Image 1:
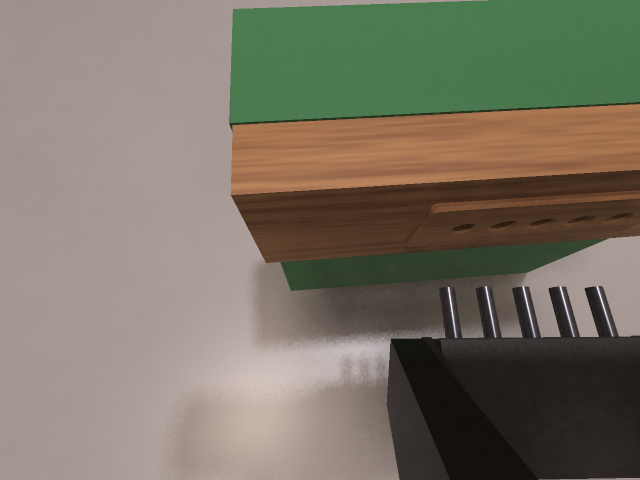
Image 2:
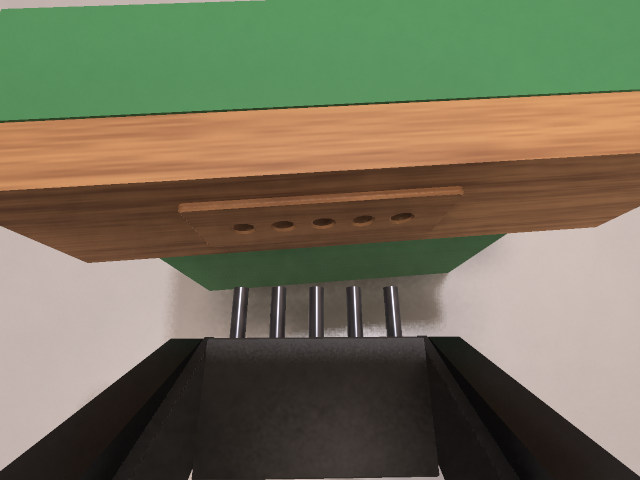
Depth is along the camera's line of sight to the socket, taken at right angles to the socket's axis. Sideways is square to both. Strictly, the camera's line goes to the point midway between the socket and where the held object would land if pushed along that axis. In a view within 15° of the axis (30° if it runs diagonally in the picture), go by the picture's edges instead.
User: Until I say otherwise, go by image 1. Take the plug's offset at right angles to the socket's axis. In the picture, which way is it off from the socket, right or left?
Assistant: left
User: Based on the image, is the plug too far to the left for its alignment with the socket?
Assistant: Yes
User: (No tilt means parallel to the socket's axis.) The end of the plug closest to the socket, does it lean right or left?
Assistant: It leans right.
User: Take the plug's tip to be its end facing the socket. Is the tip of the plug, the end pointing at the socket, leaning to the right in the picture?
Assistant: Yes
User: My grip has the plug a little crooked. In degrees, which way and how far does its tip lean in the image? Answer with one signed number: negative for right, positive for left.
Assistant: -4.0°
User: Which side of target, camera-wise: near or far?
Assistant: Far.
